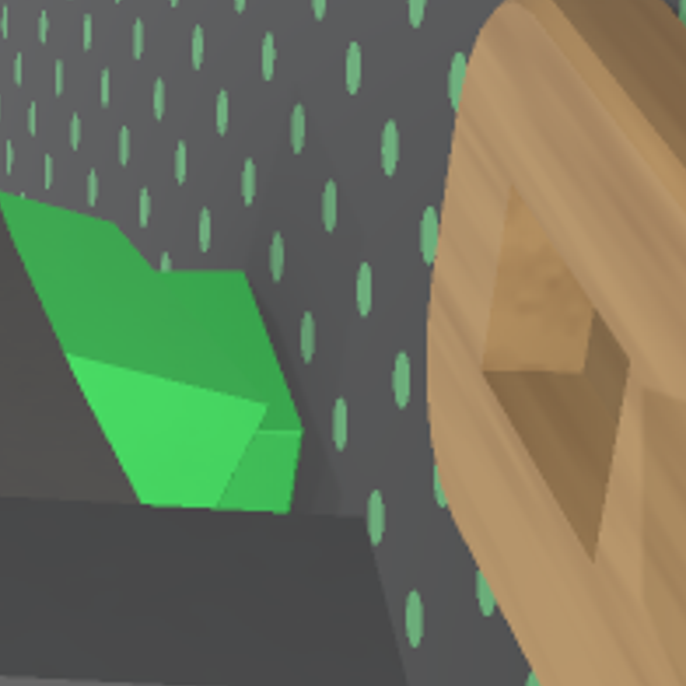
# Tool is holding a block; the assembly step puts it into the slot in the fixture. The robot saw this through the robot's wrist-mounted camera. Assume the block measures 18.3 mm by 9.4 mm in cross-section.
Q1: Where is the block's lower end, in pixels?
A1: (149, 393)
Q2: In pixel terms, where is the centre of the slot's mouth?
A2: (550, 366)
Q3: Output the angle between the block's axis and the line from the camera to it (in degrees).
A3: 57
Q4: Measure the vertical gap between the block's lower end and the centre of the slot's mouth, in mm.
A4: 19
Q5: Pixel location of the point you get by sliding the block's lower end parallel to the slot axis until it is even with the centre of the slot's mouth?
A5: (520, 395)
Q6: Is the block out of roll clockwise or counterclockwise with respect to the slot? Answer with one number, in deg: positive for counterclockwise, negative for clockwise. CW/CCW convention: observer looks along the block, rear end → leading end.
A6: -1
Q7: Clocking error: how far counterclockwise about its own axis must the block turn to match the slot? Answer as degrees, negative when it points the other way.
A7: 1
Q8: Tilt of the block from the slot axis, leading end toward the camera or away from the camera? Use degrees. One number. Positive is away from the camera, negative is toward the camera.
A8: 22
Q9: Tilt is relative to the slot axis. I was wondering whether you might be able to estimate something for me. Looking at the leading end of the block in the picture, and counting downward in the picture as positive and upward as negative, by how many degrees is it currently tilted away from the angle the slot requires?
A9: +12°
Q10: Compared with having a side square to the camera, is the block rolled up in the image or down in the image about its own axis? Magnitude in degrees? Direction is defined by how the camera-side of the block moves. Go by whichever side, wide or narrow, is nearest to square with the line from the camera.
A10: 23 degrees down
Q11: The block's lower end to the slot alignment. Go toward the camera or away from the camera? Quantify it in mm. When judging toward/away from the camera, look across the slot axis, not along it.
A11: 5 mm toward
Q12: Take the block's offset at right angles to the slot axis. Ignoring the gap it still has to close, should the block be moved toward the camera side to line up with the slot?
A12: Yes
